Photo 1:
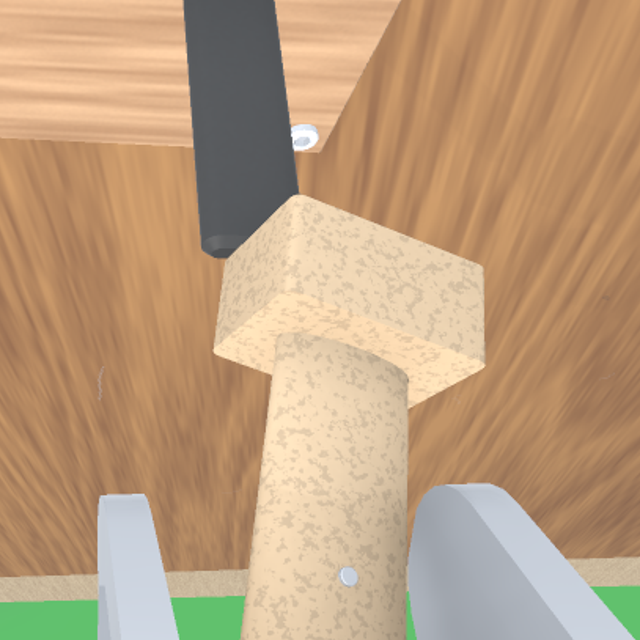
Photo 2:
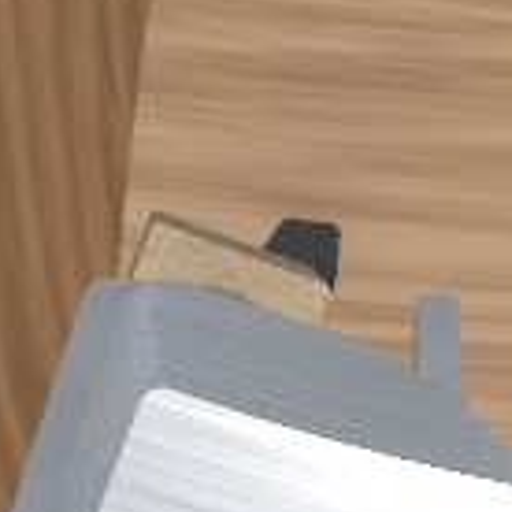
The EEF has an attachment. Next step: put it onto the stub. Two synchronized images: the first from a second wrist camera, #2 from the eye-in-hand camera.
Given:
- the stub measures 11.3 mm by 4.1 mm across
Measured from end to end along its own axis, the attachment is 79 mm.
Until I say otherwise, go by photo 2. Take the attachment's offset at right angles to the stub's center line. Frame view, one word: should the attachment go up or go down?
up
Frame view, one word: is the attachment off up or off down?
down
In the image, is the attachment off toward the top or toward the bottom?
Bottom
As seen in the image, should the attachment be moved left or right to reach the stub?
Right
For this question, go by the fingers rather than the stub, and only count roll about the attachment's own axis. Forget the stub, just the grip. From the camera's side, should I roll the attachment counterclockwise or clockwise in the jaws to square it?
counterclockwise
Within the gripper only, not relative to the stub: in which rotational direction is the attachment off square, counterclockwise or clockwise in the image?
Clockwise
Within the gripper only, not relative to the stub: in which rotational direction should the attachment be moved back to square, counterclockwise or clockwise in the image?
Counterclockwise
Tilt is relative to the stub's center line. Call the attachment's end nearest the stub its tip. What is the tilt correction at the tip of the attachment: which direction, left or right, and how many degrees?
Right, 10.7°
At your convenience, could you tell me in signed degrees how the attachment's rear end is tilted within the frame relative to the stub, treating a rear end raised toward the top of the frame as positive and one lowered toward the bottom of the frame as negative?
-2.6°
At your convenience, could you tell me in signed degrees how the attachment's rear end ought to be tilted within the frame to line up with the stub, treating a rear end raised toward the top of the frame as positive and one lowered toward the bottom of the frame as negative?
+2.6°
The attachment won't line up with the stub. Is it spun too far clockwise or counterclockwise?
It's spun 14.8° too far clockwise.
